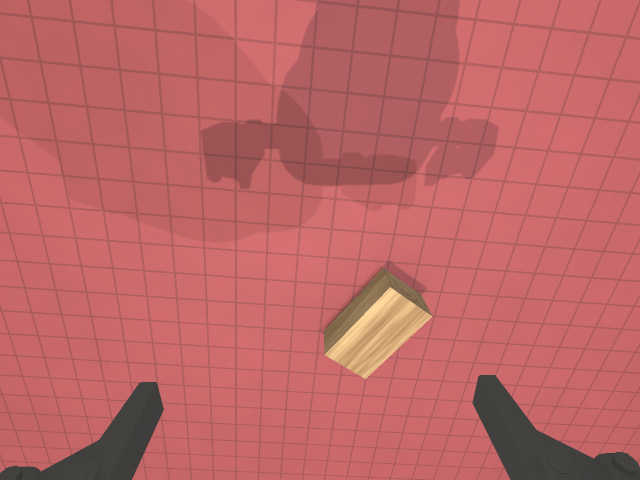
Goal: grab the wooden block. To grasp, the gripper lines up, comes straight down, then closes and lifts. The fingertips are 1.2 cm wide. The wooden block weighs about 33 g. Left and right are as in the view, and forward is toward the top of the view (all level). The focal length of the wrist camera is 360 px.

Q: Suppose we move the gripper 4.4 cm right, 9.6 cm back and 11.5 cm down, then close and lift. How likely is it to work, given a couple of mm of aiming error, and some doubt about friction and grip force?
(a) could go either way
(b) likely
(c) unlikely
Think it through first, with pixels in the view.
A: Open fingertips: [311, 363] and [446, 360]
Their height above the table: 1.3 cm
Way in: clear.
The fingers overlap it by 1.2 cm from their tips.
They meet a corner or a slope.
That's too steep for friction to hold.
Answer: c

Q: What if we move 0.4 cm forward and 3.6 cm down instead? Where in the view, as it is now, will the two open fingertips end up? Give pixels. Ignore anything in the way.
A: [195, 314] and [439, 310]

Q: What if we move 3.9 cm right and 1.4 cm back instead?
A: [292, 427] and [588, 421]

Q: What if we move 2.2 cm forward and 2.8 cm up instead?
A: [91, 427] and [548, 417]

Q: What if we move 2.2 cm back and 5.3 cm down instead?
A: [213, 338] and [420, 334]

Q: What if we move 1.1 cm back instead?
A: [166, 421] and [469, 415]

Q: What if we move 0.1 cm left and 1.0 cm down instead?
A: [169, 371] and [459, 365]
